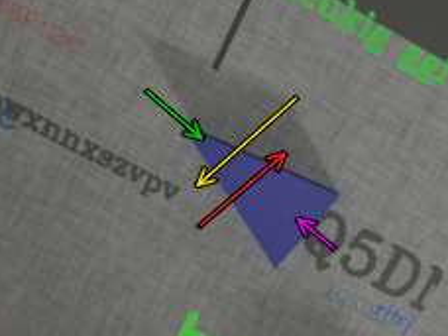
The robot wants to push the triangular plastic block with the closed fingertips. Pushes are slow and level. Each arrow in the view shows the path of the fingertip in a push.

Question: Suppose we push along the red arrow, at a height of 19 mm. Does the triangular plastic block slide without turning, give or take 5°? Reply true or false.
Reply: false
